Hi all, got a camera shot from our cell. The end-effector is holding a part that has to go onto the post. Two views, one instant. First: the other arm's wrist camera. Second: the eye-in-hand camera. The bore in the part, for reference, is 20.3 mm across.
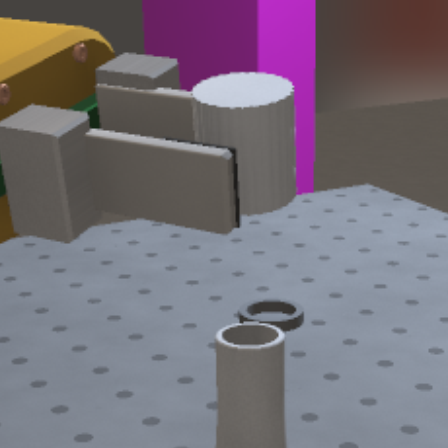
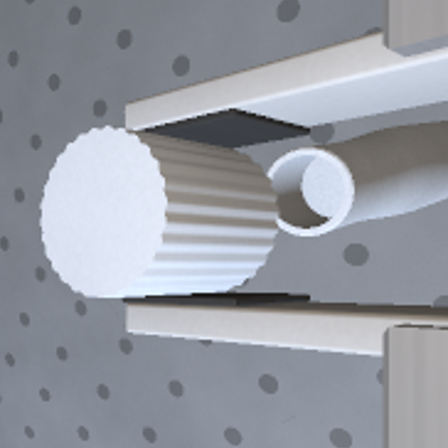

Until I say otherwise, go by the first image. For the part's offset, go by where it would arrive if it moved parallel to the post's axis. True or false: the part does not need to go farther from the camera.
True

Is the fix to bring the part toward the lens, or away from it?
Toward the lens, 1.0 mm.

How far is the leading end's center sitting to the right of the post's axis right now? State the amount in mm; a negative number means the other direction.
0.0

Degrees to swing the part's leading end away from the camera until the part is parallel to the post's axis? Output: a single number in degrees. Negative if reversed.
-10

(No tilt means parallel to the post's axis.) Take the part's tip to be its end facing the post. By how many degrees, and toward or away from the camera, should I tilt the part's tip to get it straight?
10 degrees, toward the camera.

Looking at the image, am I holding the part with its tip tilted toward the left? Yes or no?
No

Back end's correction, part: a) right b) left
a

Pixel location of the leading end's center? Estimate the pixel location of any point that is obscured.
x=248, y=194

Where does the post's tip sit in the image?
x=250, y=334

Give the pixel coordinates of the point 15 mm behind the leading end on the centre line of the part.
x=245, y=137

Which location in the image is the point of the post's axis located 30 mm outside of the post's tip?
x=248, y=224

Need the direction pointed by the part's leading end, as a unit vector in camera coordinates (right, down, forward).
[0.04, 0.84, 0.54]

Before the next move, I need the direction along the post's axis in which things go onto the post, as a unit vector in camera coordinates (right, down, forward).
[0.01, 0.93, 0.38]

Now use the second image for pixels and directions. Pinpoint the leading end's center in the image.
x=209, y=220

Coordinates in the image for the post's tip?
x=304, y=192

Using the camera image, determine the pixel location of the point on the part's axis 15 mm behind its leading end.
x=151, y=216

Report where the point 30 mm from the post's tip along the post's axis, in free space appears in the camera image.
x=229, y=210

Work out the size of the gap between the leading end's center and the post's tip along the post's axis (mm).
37.6

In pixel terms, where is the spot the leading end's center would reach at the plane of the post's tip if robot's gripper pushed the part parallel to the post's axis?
x=307, y=196

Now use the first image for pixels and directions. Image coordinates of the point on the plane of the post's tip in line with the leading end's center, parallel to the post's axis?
x=250, y=333

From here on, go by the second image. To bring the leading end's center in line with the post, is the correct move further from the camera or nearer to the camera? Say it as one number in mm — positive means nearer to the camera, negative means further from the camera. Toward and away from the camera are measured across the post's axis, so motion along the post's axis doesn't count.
-0.3
